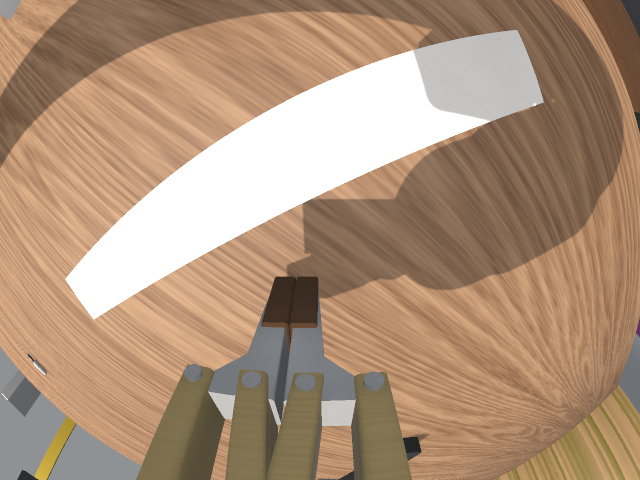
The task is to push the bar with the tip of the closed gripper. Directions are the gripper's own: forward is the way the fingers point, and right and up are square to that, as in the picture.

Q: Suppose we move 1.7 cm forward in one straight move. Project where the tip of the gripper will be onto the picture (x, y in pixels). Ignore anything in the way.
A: (300, 273)

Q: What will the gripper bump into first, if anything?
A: The table

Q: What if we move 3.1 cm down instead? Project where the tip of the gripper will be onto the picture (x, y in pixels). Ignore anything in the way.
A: (301, 348)

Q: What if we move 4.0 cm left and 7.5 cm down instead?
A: (239, 391)
